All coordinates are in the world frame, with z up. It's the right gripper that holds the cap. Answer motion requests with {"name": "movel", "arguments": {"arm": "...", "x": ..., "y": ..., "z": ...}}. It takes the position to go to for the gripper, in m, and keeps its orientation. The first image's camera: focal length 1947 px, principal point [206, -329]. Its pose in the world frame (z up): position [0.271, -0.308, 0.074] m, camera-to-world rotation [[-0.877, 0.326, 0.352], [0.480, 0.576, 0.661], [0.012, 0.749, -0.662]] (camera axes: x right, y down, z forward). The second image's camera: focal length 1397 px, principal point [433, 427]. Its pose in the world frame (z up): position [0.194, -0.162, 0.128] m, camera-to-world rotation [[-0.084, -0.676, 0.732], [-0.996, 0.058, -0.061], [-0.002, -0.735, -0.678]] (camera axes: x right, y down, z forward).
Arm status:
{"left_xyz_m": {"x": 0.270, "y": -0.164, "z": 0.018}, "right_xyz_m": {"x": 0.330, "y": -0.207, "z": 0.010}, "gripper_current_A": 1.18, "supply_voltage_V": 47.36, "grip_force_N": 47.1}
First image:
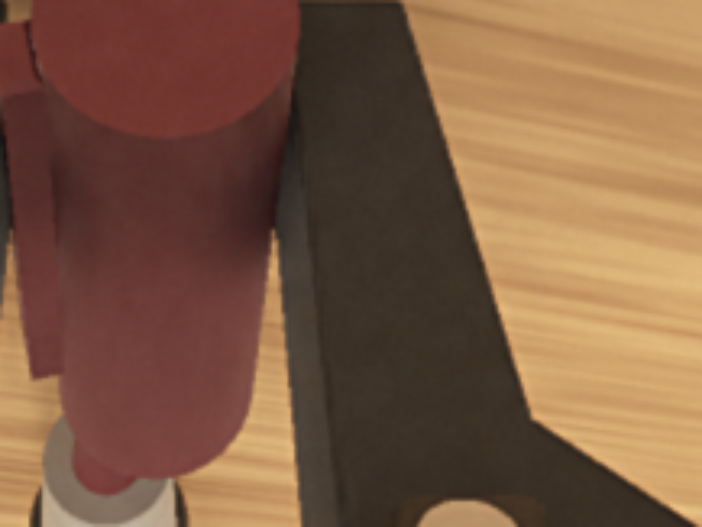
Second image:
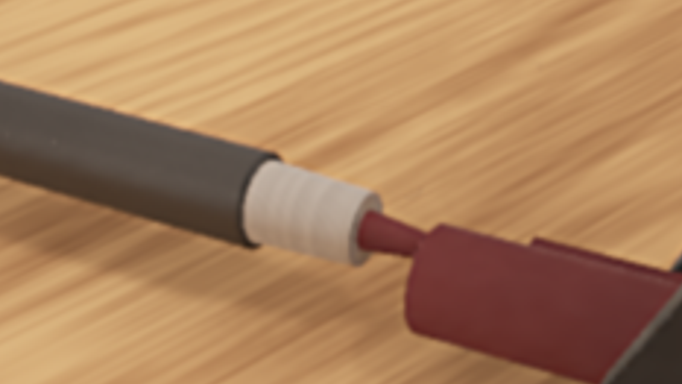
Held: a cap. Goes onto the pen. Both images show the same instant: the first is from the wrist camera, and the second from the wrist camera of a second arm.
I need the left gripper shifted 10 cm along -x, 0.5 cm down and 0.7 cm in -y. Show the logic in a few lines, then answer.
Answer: Now at {"x": 0.270, "y": -0.164, "z": 0.018}
Move by {"x": -0.100, "y": -0.007, "z": -0.005}
x: 0.270 - 0.100 = 0.170
y: -0.164 - 0.007 = -0.171
z: 0.018 - 0.005 = 0.013
=> {"name": "movel", "arguments": {"arm": "left", "x": 0.170, "y": -0.171, "z": 0.013}}
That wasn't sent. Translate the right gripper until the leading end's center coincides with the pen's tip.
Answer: {"name": "movel", "arguments": {"arm": "right", "x": 0.334, "y": -0.208, "z": 0.012}}
